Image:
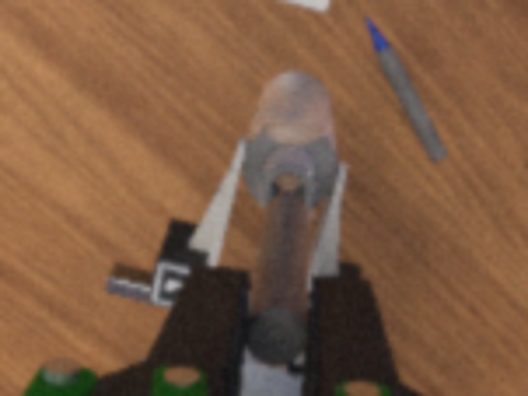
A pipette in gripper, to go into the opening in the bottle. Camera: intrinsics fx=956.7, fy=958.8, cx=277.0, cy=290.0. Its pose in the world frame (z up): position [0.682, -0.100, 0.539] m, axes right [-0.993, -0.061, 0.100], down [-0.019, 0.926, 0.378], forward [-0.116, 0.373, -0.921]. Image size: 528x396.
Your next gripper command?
It's lined up and straight, so guide it straight in.
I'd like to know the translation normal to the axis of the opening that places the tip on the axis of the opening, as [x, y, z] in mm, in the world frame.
[0.0, 0.0, 0.0]
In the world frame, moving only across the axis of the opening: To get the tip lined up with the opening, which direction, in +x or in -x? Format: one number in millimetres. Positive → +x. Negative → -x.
0
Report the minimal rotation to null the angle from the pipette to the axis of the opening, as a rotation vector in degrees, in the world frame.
[0, 0, 0]
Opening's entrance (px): (288,190)
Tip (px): (287,193)
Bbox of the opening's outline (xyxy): [270, 173, 305, 207]
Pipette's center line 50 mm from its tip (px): (282,257)
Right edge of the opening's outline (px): (305,192)
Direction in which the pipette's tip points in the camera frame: [0.03, -0.36, 0.93]
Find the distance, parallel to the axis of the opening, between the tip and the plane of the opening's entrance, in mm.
Unclear at this size: roughly 0 to 6 mm. A closer look would settle it.
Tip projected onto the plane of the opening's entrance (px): (288,190)
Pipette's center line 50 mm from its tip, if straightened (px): (282,257)
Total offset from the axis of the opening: 0 mm
